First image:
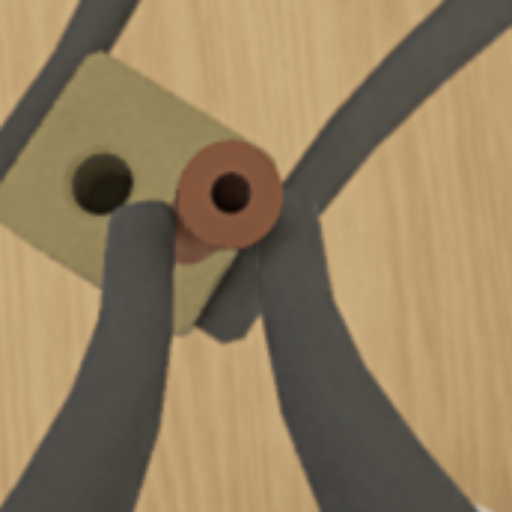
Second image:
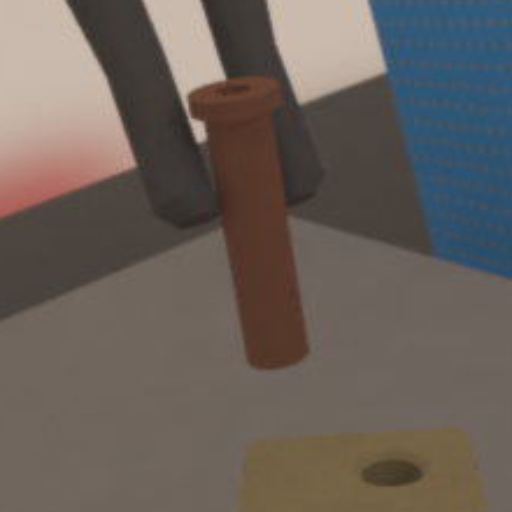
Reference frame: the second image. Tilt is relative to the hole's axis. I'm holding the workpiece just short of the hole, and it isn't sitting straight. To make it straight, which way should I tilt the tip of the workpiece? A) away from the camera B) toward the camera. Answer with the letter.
B

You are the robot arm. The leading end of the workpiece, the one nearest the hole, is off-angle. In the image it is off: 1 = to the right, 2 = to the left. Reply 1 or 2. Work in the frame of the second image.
1

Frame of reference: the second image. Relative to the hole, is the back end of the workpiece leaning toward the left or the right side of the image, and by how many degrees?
Toward the left side, 6.2 degrees

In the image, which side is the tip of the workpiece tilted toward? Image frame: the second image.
Right

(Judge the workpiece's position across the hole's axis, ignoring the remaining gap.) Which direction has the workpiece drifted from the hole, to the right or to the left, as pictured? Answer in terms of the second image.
It has drifted to the left.

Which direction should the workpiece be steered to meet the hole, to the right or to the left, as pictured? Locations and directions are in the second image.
It should be steered to the right.

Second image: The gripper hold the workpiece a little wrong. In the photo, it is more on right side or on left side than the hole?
Left side
